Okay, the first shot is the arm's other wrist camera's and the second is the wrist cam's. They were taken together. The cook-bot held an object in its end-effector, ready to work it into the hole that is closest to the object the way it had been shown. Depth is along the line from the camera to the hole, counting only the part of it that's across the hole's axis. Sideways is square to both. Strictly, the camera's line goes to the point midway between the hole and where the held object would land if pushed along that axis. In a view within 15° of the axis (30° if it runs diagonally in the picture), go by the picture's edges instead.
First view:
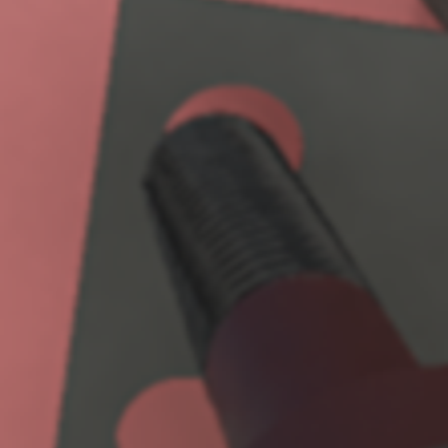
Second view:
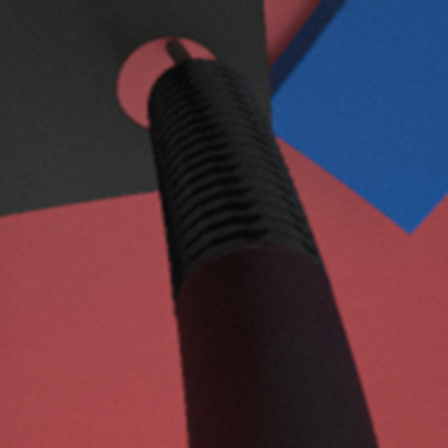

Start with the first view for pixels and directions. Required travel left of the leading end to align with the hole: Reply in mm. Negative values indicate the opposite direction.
-2.9
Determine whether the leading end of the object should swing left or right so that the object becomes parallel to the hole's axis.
Right
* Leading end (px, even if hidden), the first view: [214, 178]
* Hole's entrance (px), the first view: [233, 153]
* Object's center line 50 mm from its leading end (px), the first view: [286, 328]
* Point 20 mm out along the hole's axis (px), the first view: [239, 200]
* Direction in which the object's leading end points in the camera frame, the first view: [-0.27, -0.25, 0.93]
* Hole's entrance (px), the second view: [172, 88]
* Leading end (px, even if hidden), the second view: [201, 106]
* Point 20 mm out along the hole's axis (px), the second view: [197, 130]
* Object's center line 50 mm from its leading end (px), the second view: [245, 268]
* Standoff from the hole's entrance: 11.1 mm
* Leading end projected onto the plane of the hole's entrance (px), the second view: [187, 84]
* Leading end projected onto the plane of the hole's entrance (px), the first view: [212, 153]
